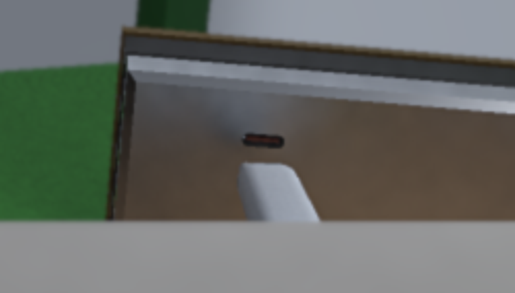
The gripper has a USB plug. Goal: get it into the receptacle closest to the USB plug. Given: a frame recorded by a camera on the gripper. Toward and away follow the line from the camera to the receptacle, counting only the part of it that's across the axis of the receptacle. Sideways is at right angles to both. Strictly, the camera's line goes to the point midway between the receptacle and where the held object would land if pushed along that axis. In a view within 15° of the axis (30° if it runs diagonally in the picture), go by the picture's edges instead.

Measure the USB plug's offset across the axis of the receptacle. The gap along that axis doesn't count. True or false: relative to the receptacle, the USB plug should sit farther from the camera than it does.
False
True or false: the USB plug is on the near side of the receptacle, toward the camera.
False
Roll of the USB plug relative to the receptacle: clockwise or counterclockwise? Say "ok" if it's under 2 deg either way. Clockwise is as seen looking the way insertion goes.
Counterclockwise
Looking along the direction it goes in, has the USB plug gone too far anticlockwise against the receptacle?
Yes
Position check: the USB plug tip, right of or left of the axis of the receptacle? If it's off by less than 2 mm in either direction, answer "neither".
Left
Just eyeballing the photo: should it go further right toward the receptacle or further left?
It should go further right.
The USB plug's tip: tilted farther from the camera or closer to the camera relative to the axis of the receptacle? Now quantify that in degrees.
0 deg
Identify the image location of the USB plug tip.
(261, 168)
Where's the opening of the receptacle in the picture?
(263, 141)
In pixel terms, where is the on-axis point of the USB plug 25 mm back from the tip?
(281, 218)
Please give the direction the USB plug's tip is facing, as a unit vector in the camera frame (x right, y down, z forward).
[0.04, -0.24, 0.97]
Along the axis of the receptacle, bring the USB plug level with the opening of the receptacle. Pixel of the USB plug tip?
(253, 153)
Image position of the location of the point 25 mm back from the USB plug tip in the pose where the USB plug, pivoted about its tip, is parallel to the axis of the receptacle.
(287, 215)
